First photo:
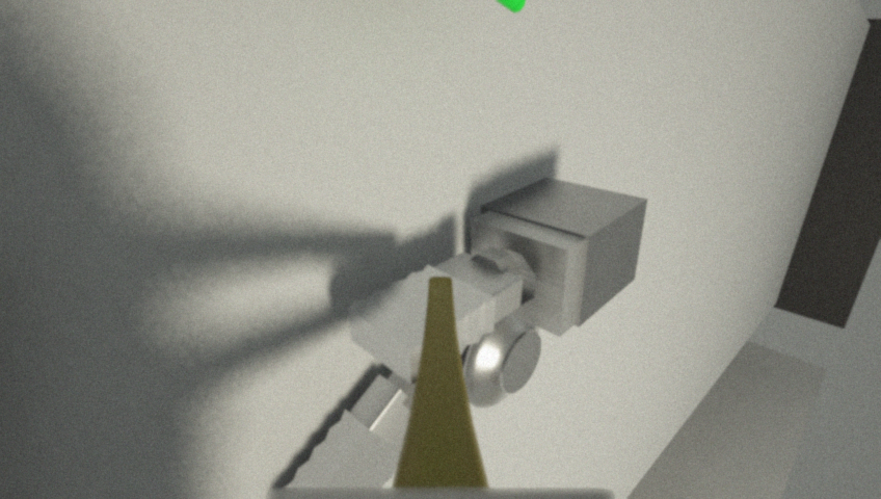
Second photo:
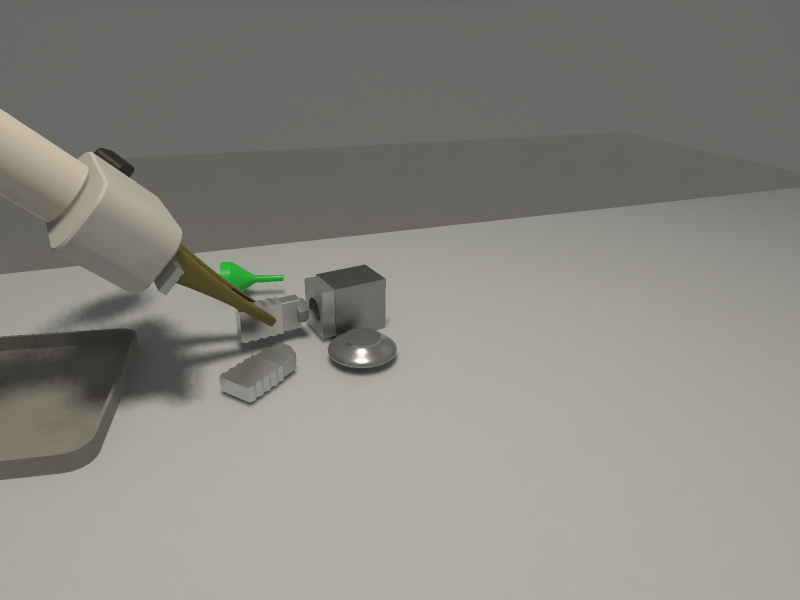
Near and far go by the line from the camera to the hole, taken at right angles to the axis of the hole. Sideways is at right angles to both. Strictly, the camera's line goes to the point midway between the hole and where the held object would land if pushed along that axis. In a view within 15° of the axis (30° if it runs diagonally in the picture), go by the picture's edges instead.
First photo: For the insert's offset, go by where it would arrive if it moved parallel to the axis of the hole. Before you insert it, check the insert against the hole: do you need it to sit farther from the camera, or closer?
Farther
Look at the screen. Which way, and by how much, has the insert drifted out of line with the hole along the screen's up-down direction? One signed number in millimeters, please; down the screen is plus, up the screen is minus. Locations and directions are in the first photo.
-4 mm
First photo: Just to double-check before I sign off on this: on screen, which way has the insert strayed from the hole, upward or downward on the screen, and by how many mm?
Upward, 4 mm
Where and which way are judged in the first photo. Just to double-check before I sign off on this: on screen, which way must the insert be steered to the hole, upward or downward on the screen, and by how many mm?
Downward, 4 mm
